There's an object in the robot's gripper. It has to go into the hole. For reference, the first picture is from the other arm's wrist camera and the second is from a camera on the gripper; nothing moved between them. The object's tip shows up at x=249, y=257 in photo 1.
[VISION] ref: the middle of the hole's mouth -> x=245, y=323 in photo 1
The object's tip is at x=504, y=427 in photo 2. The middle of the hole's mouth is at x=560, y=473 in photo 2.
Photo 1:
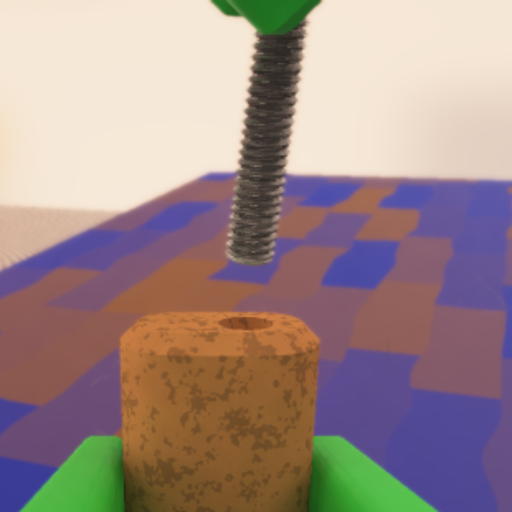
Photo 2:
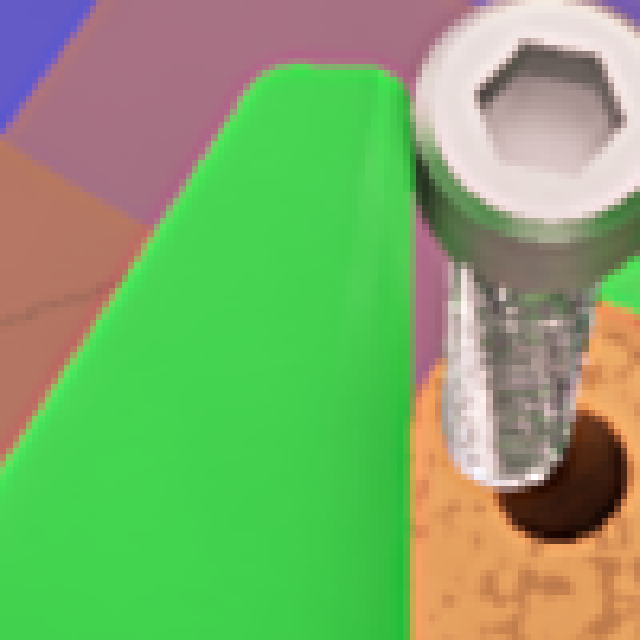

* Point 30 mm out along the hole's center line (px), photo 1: x=254, y=56
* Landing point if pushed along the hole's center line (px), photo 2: x=533, y=464
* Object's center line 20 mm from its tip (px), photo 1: x=274, y=80
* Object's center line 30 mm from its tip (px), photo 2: x=537, y=197
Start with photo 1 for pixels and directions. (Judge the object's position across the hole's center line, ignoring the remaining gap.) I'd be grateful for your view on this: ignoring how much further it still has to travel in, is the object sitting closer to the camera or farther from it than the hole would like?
farther
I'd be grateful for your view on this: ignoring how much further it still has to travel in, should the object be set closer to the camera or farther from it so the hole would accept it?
closer
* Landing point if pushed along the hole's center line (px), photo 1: x=246, y=320
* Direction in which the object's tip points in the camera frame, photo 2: [-0.02, 0.43, 0.90]
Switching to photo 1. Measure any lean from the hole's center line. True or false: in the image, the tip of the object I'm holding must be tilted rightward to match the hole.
True
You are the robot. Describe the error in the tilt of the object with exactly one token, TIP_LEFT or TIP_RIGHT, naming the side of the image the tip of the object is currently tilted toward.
TIP_LEFT
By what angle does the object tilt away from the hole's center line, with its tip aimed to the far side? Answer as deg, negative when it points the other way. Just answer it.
11
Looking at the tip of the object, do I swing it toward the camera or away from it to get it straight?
Toward
